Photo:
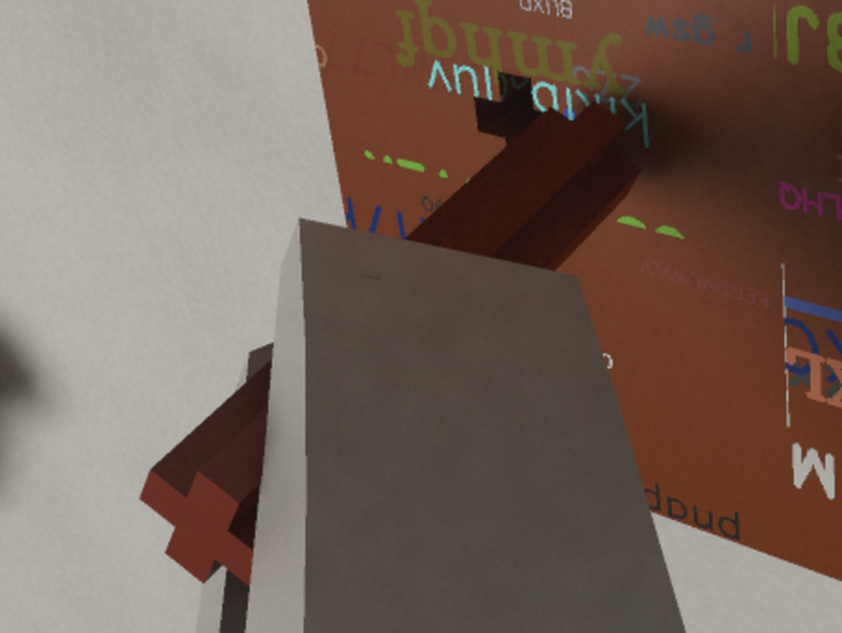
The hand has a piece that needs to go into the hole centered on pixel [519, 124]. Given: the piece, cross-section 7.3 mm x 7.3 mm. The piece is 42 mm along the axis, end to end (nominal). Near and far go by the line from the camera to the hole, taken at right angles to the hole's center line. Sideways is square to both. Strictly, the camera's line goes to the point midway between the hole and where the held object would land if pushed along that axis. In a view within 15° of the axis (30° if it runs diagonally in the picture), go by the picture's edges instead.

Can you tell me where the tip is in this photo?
(588, 151)
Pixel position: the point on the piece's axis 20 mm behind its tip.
(429, 305)
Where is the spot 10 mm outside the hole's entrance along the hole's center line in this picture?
(430, 189)
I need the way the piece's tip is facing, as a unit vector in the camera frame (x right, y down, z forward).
[0.53, -0.49, 0.69]
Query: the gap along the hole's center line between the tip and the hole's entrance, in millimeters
2.2
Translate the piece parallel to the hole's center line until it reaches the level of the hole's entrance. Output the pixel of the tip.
(607, 136)
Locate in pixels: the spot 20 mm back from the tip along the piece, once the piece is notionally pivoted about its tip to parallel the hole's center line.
(398, 300)
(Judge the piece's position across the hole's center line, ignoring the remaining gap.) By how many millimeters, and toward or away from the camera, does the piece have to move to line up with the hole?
5.8 mm away from the camera.
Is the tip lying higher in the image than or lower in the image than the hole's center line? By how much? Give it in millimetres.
4.2 mm lower
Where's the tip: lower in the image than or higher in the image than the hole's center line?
Lower
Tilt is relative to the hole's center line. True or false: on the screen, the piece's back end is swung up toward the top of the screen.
False
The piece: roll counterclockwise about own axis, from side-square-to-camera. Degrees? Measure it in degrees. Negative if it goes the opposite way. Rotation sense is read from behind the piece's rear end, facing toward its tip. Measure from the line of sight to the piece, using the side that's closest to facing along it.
+13
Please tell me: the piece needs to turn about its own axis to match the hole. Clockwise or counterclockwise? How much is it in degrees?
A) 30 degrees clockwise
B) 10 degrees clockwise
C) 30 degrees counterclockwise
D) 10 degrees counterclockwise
C
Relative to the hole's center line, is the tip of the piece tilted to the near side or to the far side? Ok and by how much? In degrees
5 degrees to the far side
